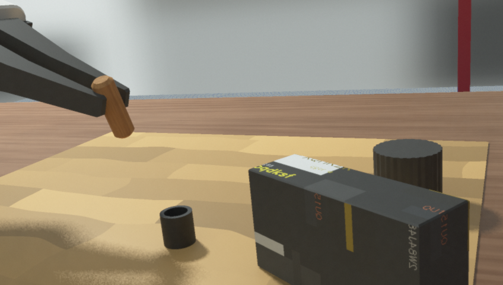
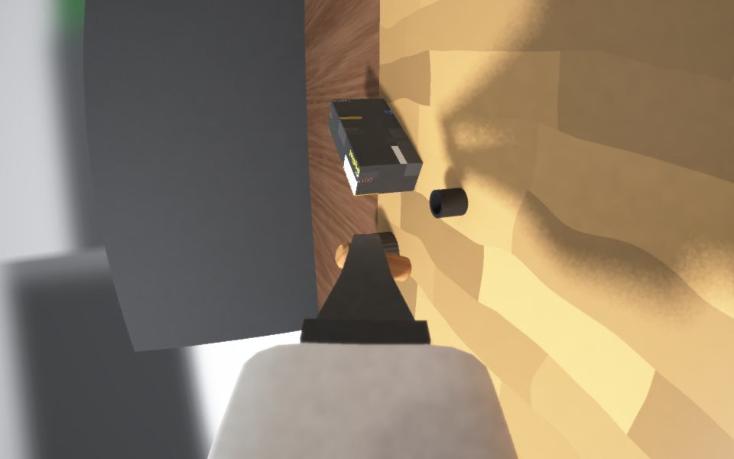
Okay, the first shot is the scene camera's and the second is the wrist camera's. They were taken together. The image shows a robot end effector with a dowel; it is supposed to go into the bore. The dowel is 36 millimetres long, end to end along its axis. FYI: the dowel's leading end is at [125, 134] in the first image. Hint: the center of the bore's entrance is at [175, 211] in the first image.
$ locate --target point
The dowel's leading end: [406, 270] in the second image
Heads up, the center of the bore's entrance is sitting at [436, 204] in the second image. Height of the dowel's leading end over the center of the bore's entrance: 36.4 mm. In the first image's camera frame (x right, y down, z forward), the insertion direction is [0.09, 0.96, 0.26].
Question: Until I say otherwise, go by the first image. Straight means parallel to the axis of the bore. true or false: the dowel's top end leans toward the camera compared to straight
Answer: true

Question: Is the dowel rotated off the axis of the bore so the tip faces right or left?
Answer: right

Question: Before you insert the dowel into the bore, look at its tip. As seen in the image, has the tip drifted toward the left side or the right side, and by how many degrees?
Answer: The right side, 12 degrees

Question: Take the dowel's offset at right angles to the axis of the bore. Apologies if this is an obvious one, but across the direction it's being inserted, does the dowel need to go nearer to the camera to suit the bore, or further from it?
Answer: nearer

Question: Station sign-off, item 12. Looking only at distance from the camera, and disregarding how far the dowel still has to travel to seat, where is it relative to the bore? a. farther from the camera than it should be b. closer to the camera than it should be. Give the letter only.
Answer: a
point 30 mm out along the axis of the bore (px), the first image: [168, 157]
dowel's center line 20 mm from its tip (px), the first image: [112, 105]
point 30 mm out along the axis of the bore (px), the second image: [389, 208]
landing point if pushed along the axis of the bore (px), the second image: [469, 259]
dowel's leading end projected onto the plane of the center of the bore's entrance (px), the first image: [135, 193]
